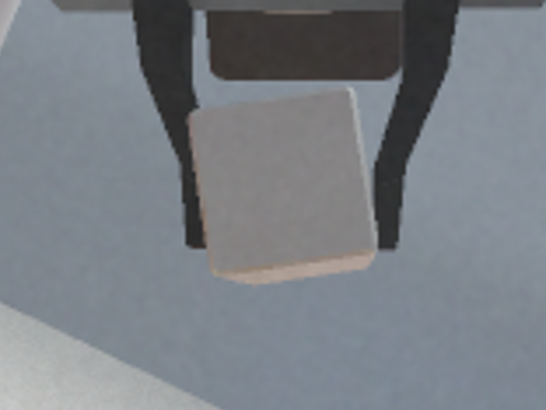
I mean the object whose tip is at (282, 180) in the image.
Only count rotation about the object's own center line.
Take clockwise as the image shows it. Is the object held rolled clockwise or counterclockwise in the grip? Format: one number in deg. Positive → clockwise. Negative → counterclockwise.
-9.3
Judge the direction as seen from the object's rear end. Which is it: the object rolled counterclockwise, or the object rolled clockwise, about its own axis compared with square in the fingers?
clockwise
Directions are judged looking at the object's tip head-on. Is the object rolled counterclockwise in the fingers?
yes
